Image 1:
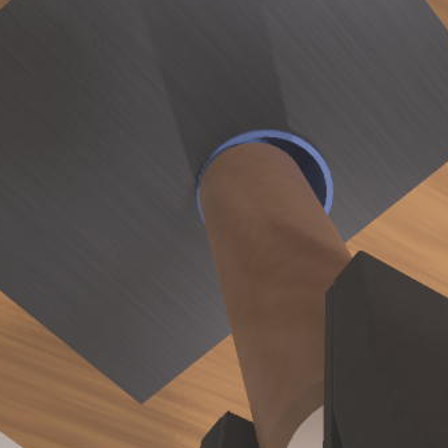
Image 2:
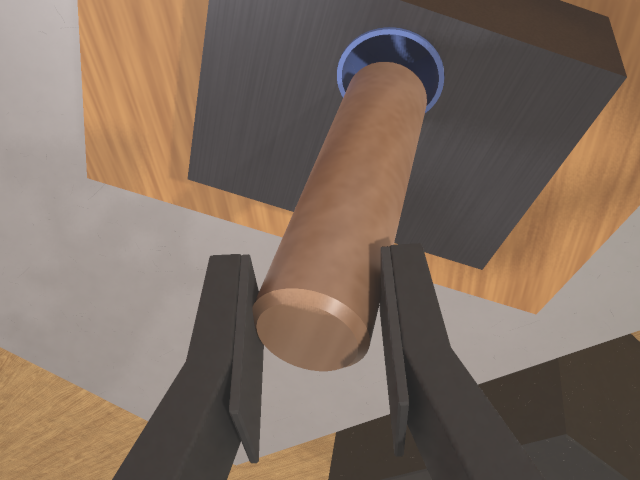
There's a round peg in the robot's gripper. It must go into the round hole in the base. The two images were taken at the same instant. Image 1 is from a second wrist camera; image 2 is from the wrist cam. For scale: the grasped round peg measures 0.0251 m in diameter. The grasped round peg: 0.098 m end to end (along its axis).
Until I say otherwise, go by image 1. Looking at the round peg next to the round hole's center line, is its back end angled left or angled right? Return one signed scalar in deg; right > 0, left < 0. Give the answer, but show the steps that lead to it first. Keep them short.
Tip at [251, 189]
50 mm back along its center line: [291, 286]
If it were straight, that would be at [265, 294]
The difference has a component of 27.0 px right
At about 5.44 px/mm, that's 27.0 / 5.44 = 5.0 mm
Its back end leans asin(5.0 / 50) = 6° that way, so its tip points left
Final answer: 6
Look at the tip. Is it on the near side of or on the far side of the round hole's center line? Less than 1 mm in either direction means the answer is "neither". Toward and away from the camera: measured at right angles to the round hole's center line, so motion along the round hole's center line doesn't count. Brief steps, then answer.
Image 1: tip at [251, 189], round hole at [265, 195]
Image 2: tip at [387, 96], round hole at [389, 79]
Let g be the gap along the axis, d the offset away from image 1's camera, and s the offset to the right in image 1
s ≈ -3.2 mm
In image 1 it looks -1.9 mm out along the axis: 0.4 g + 0.92 d + 0.02 s = -1.9
In image 2 it looks 5.1 mm out along the axis: 0.53 g - 0.61 d - 0.58 s = 5.1
Solving: g = 2.5 mm, d = -3.1 mm
Final answer: Near side
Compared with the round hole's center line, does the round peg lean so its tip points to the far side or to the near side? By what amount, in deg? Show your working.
Tip at [251, 189]
50 mm back along its center line: [291, 286]
If it were straight, that would be at [265, 294]
The difference has a component of 2.5 px to the near side
At about 4.7 px/mm, that's 2.5 / 4.7 = 0.5 mm
Its back end leans asin(0.5 / 50) = 1° that way, so its tip points to the far side
Final answer: Far side, 1 degree
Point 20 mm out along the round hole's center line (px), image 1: [271, 230]
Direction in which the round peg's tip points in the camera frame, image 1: [-0.27, -0.35, 0.90]
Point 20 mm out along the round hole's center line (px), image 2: [383, 117]
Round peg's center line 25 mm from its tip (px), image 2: [372, 139]
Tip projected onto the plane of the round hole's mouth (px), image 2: [388, 91]
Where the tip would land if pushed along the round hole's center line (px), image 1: [250, 185]
